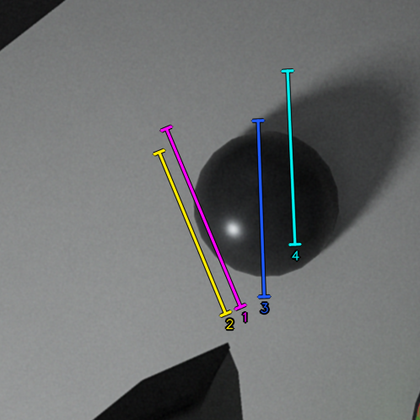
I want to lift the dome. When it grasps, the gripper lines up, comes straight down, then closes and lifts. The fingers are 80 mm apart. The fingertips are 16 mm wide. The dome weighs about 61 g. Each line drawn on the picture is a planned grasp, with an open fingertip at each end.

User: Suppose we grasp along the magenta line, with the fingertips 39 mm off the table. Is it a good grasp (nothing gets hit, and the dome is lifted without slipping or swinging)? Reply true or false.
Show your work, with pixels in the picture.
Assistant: Open fingertips: (166, 128) and (240, 306)
Way in: clear.
Between the pads: nothing. They close 8 mm short of it.
Answer: false
